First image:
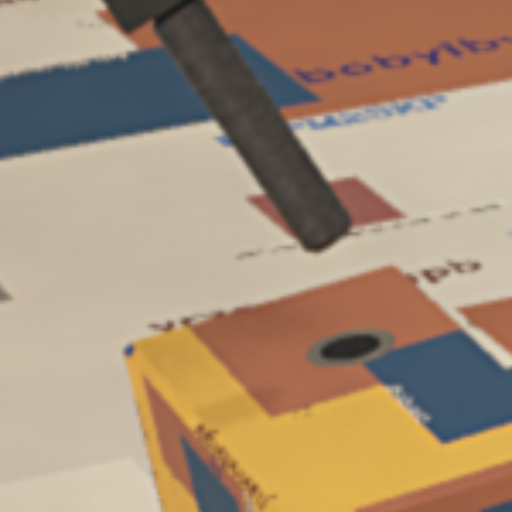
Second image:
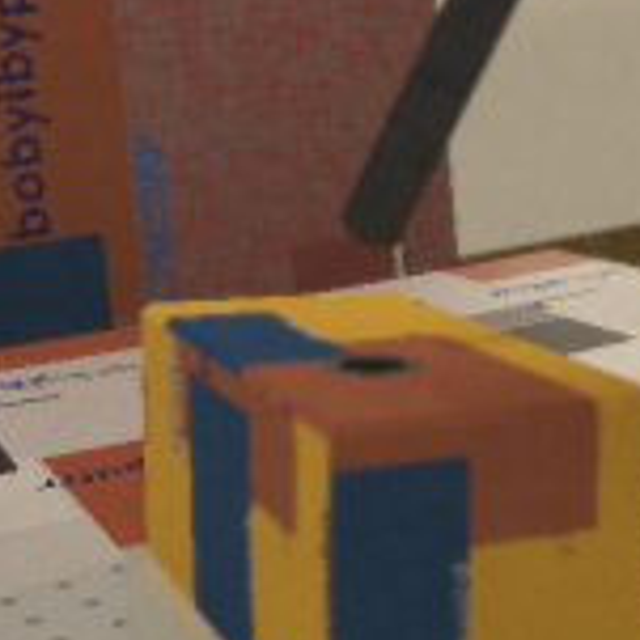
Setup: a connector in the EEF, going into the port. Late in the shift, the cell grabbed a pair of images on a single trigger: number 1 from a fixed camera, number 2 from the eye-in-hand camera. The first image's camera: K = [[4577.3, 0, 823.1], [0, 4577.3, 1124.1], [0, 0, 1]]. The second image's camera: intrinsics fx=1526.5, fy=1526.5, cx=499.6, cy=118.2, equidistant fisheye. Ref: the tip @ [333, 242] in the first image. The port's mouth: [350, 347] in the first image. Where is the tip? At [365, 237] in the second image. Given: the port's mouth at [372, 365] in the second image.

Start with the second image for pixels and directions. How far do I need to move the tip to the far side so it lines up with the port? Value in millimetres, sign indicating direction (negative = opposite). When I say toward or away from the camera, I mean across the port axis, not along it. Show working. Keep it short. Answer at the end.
The second image: tip at [365, 237], port at [372, 365]
The first image: tip at [333, 242], port at [350, 347]
Let g be the gap along the axis, d the offset away from the second image's camera, and s the offset to the right in the second image
s ≈ -0.7 mm
In the second image it looks 12.2 mm out along the axis: 0.98 g + 0.21 d = 12.2
In the first image it looks 11.4 mm out along the axis: 0.93 g - 0.37 d + 0.06 s = 11.4
Solving: g = 12.4 mm, d = 0.2 mm
Answer: -0.2
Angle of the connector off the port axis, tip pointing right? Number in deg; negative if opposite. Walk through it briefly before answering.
Tip at [365, 237]
20 mm back along its center line: [456, 51]
If it were straight, that would be at [367, 28]
The difference has a component of 88.0 px right
At about 10.63 px/mm, that's 88.0 / 10.63 = 8.3 mm
Its tail end leans asin(8.3 / 20) = 25° that way, so its tip points left
Answer: -25
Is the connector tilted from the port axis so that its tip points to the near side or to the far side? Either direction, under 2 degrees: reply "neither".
Far side
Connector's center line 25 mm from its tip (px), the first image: [198, 44]
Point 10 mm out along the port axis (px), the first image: [332, 262]
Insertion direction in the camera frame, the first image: [0.14, 0.83, 0.54]
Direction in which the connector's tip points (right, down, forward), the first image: [0.54, 0.78, 0.31]
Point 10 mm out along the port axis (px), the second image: [372, 263]
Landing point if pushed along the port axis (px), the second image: [365, 364]
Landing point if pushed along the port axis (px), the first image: [356, 348]
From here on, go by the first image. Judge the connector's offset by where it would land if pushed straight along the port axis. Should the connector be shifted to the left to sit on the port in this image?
Yes
